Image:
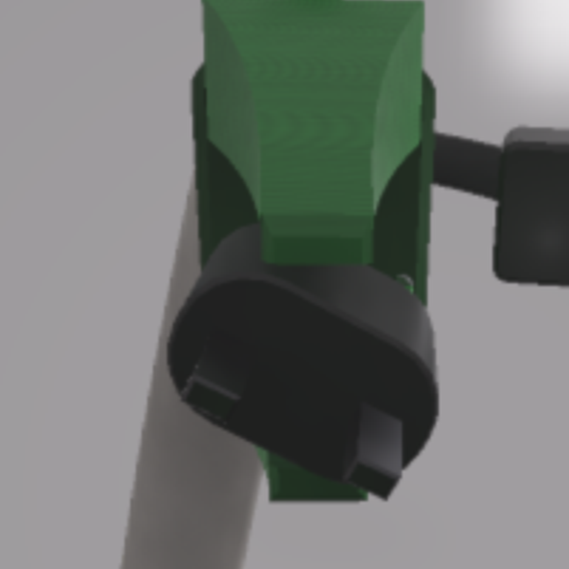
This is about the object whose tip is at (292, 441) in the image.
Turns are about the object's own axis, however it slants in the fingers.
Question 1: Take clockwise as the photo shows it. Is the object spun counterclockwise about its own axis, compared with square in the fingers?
no
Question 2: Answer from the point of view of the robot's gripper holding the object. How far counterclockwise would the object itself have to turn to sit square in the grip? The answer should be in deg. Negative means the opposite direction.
-27.3
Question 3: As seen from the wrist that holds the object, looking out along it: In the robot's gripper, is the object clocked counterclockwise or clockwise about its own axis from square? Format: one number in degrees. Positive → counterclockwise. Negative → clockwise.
27.3
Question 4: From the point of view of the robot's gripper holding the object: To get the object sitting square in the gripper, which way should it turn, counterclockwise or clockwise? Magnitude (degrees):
clockwise, 27.3°
